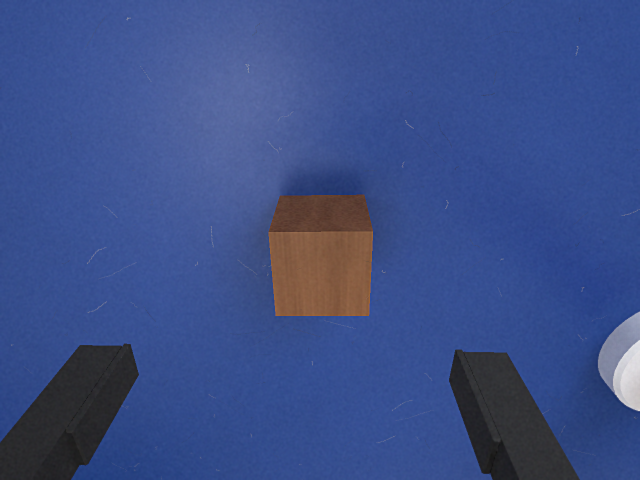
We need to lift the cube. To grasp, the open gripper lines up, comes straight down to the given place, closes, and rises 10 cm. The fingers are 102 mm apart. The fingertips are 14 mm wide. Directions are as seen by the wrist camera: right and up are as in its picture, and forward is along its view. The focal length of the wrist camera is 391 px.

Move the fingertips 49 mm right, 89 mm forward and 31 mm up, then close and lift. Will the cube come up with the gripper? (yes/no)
no

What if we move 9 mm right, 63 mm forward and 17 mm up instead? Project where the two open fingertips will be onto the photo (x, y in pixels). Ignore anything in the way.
[216, 285] and [426, 288]

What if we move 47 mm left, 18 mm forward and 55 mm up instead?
[31, 196] and [306, 199]

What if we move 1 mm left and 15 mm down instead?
[132, 405] and [448, 411]

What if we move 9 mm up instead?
[135, 332] and [451, 337]
